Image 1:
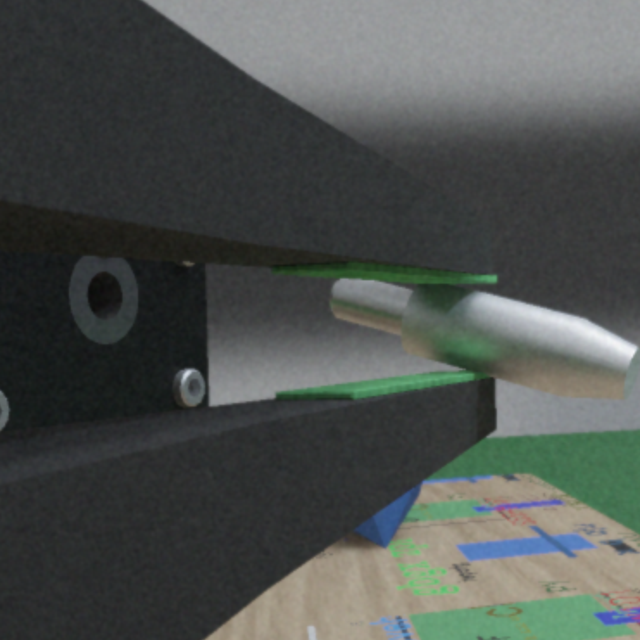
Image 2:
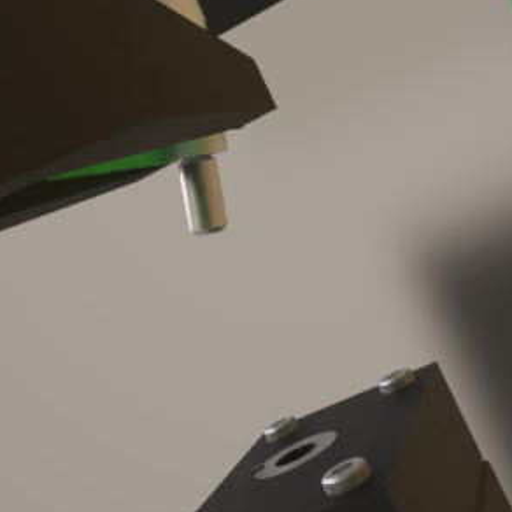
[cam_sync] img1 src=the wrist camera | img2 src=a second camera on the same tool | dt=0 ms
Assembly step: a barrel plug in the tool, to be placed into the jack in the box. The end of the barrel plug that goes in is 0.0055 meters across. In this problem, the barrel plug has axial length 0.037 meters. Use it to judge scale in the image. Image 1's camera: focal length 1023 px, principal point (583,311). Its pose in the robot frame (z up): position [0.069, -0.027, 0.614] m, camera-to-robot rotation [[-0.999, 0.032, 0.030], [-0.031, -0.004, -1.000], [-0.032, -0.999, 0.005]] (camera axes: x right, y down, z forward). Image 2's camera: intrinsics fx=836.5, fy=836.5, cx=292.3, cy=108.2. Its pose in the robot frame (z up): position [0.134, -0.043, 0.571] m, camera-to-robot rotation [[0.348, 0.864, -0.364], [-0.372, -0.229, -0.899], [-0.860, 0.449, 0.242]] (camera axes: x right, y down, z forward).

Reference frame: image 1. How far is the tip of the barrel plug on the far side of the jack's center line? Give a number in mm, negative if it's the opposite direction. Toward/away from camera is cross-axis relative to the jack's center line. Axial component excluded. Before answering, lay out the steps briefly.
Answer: Image 1: leading end at (338,294), jack at (105,296)
Image 2: leading end at (209,233), jack at (295,454)
Let g be the gap along the axis, d the offset away from image 1's camera, and s the offset downward in image 1
s ≈ 1.0 mm
In image 1 it looks 25.5 mm out along the axis: 0.76 g + 0.65 d = 25.5
In image 2 it looks 31.3 mm out along the axis: 0.98 g + 0.2 d - 0.08 s = 31.3
Solving: g = 31.5 mm, d = 2.4 mm
Answer: 2.4
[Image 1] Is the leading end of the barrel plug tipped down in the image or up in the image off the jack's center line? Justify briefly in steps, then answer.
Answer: Leading end at (338,294)
30 mm back along its center line: (570,357)
If it were straight, that would be at (577,284)
The difference has a component of 72.1 px down in the image
At about 8.89 px/mm, that's 72.1 / 8.89 = 8.1 mm
Its rear end leans asin(8.1 / 30) = 16° that way, so its leading end points up in the image
Answer: up
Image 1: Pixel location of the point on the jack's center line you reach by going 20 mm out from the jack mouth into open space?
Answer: (242,290)
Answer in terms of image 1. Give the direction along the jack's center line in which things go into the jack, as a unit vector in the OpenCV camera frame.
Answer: [-0.96, 0.03, 0.27]
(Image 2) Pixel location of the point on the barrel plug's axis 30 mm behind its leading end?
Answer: (173,25)
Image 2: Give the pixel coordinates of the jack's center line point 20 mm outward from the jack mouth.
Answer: (233,316)
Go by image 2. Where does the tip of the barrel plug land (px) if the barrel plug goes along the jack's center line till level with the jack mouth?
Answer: (306,446)
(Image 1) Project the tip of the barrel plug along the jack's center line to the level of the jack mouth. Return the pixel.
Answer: (117,303)
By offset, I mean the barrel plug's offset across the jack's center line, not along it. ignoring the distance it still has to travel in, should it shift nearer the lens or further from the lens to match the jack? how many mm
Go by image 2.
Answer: nearer the lens, 1.7 mm
